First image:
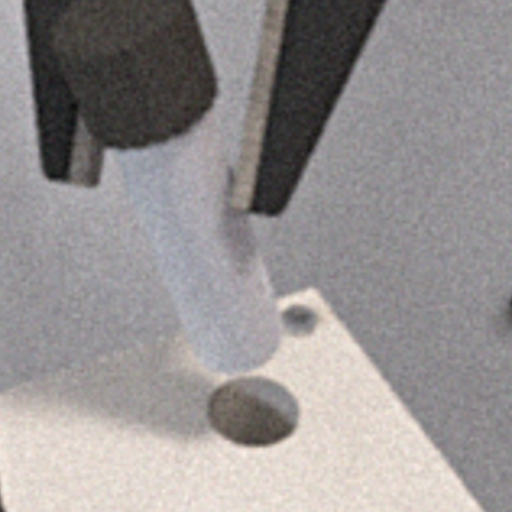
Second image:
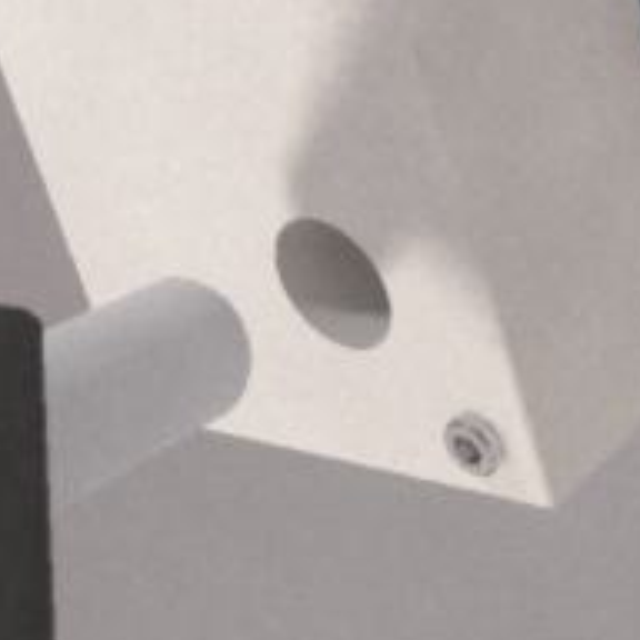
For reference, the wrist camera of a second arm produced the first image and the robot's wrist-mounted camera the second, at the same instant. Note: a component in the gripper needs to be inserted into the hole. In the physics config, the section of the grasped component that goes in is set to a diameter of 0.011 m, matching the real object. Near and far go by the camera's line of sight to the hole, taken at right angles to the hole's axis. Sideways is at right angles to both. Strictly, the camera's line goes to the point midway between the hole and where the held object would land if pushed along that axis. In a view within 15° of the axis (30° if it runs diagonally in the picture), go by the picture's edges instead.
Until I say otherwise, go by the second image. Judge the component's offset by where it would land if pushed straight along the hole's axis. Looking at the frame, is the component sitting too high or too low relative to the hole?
Too high
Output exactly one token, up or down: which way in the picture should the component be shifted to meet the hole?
down
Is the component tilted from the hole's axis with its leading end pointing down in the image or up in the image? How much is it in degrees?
down, 7°
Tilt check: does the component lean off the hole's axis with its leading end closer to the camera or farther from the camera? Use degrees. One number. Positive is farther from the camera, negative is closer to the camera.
19
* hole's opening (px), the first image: (253, 410)
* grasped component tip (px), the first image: (241, 344)
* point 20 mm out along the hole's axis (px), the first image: (268, 301)
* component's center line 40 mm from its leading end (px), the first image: (134, 58)
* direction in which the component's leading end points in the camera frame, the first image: [0.35, 0.63, 0.69]
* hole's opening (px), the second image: (331, 284)
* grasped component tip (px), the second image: (195, 345)
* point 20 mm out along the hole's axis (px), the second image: (156, 423)
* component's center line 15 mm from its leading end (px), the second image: (67, 410)
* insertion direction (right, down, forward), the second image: [0.63, -0.46, 0.63]
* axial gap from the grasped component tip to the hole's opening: 14.2 mm
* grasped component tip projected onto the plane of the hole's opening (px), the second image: (318, 250)
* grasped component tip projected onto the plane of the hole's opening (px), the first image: (232, 419)
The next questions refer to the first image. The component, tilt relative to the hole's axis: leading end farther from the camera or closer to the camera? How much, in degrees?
closer, 2°
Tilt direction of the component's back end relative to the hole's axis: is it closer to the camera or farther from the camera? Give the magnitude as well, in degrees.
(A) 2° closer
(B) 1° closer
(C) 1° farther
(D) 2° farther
D
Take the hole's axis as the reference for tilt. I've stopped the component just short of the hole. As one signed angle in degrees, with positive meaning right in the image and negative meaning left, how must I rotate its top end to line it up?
20°
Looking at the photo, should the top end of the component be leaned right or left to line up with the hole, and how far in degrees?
Right, 20°
